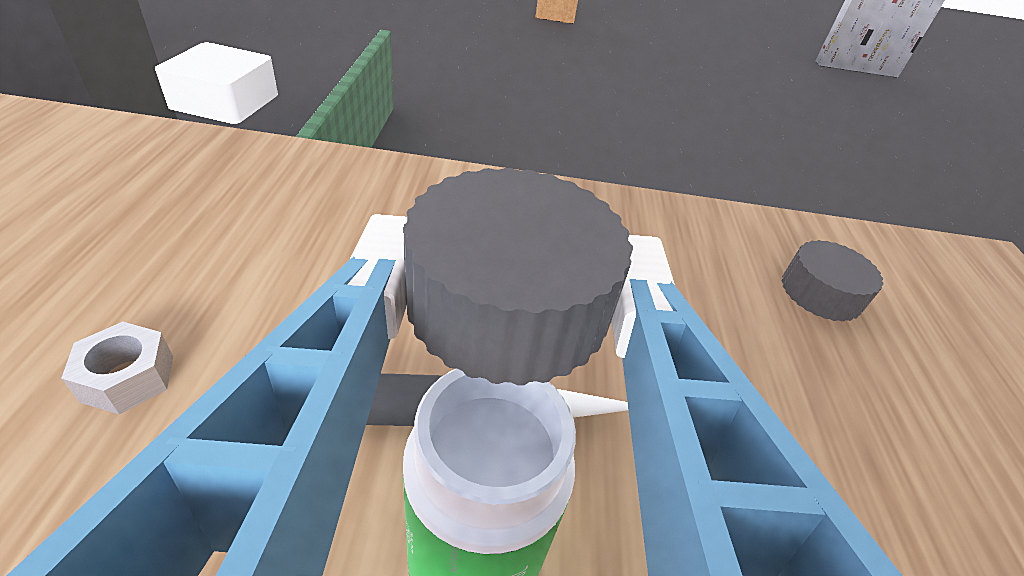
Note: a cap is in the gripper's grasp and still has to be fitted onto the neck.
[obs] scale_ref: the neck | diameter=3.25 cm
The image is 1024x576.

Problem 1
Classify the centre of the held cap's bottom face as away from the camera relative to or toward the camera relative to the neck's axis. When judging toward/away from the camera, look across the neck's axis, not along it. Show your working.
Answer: Leading end at x=508, y=302, neck at x=496, y=423
Gap along the axis ≈ 21.5 mm
Pushed straight on, it lands at x=498, y=371
Its miss has a component of 51.7 px away from the camera
Scale that way ≈ 4.0 px/mm
Offset = 51.7 / 4.0 = 12.9 mm
Answer: away
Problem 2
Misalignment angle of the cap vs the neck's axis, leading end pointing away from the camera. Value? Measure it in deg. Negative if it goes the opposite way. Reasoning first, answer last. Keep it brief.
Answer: Leading end at x=508, y=302
10 mm back along its center line: x=514, y=262
If it were straight, that would be at x=514, y=262
The difference has a component of 0.0 px toward the camera
At about 3.68 px/mm, that's 0.0 / 3.68 = 0.0 mm
Its rear end leans asin(0.0 / 10) = 0° that way
Answer: 0
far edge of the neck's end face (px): x=505, y=362
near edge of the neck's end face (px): x=484, y=497
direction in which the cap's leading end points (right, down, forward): [-0.11, 0.72, 0.68]
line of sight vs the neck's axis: 32°
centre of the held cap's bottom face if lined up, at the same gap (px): x=507, y=355
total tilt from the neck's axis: 0°
